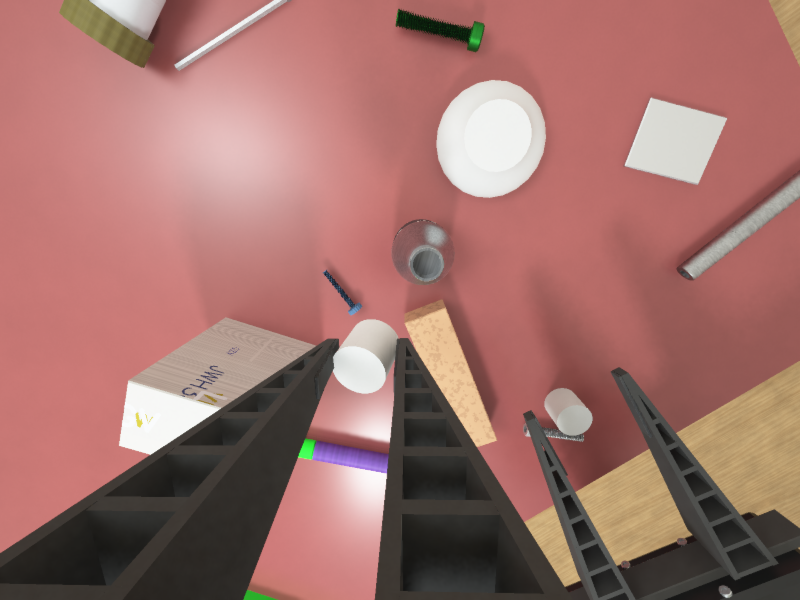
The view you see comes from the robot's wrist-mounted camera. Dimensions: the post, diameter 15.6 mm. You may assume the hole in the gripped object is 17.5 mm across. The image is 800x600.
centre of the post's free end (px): (427, 264)
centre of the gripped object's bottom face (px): (375, 341)
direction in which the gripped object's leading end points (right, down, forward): [0.26, -0.43, 0.86]
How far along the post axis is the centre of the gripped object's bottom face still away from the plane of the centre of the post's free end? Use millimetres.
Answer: Unclear when looking along the axis: about 10 to 27 mm. A look from the side would help.
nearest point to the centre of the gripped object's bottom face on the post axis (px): (429, 270)
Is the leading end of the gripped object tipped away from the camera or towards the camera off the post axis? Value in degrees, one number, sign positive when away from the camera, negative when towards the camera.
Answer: -11.3
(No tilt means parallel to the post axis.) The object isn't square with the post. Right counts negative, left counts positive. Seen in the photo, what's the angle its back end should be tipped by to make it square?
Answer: -13.8°
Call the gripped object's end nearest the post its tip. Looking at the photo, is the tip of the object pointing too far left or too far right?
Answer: It's pointing too far right.
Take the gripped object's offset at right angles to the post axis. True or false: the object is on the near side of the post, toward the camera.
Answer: False
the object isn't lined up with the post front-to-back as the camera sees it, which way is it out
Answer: back, away from the camera
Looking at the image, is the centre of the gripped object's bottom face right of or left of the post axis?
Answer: left
